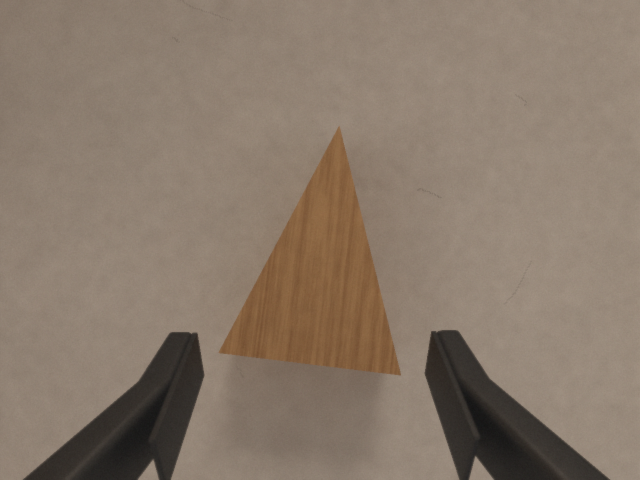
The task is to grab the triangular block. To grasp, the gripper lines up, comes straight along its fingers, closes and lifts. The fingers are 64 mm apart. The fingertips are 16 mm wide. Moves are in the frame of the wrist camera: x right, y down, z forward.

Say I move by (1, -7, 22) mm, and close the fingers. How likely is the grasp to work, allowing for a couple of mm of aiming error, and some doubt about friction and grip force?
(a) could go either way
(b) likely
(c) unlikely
a

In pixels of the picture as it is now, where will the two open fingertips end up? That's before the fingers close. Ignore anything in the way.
(223, 314) and (413, 313)

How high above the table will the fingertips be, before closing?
32 mm

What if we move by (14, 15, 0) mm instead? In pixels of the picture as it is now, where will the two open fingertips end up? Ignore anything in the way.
(252, 408) and (478, 406)

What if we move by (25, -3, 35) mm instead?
(296, 319) and (469, 318)

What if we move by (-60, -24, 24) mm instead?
(45, 263) and (234, 262)

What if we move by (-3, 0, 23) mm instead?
(211, 335) and (400, 334)

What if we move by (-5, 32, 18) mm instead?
(202, 438) and (398, 436)

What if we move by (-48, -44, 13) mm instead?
(58, 203) and (263, 202)
